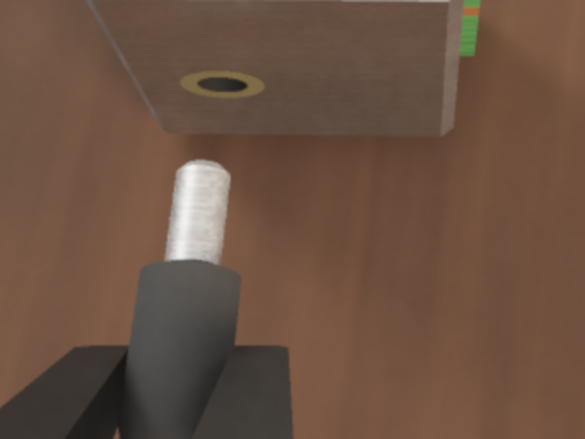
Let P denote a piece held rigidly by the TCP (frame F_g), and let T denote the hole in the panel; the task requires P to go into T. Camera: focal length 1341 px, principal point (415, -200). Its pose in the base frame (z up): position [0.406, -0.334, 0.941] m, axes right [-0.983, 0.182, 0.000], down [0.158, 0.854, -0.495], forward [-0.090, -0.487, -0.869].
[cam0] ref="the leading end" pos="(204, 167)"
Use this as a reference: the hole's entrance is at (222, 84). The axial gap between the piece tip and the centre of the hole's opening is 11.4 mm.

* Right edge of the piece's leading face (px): (222, 168)
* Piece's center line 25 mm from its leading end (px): (171, 429)
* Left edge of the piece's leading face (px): (185, 165)
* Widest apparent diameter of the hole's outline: 51 px
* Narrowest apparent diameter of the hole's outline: 16 px
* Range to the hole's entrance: 15.7 cm
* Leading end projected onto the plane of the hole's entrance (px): (213, 60)
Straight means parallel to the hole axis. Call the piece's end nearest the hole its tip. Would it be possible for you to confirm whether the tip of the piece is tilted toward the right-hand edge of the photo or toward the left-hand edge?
It is tilted toward the right-hand edge.
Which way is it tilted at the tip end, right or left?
right
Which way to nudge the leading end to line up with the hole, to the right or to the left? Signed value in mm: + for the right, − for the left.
+1.2
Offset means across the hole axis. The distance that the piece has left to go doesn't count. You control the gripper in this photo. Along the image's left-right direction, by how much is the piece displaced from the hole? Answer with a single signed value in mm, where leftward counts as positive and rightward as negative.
+1.2 mm
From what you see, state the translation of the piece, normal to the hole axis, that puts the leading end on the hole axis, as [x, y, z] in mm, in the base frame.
[0.1, 0.0, -8.3]
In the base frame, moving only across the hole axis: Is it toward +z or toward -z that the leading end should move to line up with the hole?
-z
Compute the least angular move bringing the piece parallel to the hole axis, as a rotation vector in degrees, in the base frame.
[-5, 1, 1]
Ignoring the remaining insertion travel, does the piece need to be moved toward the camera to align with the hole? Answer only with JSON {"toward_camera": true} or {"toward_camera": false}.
{"toward_camera": false}
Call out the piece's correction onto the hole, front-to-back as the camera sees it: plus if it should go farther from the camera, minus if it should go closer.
+8.3 mm
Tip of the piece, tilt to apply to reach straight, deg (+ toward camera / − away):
5°
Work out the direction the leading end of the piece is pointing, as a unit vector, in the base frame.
[-0.21, -0.97, -0.10]
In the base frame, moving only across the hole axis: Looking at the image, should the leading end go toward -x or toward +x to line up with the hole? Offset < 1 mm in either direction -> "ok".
ok
